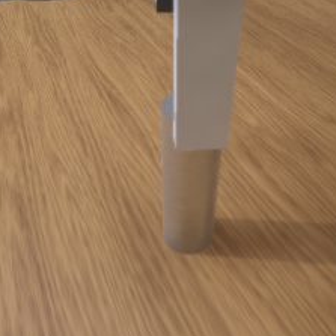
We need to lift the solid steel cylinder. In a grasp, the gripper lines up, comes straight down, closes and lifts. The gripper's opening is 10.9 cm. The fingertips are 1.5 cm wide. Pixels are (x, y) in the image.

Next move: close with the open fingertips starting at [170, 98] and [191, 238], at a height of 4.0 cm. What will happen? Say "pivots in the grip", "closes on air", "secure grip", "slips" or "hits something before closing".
secure grip
